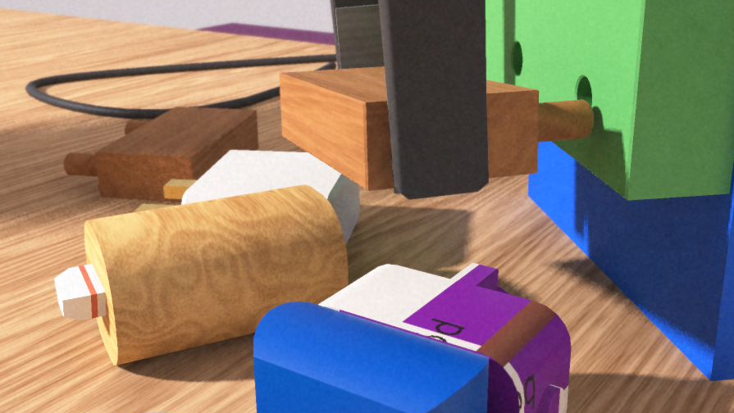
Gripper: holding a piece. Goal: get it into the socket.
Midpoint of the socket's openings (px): [546, 76]
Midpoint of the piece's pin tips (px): [530, 105]
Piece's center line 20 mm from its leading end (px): [447, 112]
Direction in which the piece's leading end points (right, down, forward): [0.95, -0.10, 0.30]
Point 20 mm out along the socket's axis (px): [461, 80]
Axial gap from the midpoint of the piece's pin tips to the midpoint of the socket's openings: 6 mm
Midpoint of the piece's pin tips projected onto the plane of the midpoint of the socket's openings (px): [556, 104]
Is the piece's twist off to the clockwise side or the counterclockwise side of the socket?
counterclockwise
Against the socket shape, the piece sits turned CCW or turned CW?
CCW
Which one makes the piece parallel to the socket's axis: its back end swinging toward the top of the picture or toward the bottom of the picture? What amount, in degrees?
1° up
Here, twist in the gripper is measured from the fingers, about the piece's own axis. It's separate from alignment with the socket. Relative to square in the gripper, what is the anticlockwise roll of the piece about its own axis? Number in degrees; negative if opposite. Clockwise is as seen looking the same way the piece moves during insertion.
1
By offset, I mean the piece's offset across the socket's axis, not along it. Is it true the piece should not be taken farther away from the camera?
No
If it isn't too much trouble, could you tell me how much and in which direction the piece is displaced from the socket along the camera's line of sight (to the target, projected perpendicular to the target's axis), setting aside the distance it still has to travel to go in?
6 mm toward the camera
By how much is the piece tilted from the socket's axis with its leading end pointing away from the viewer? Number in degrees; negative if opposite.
10
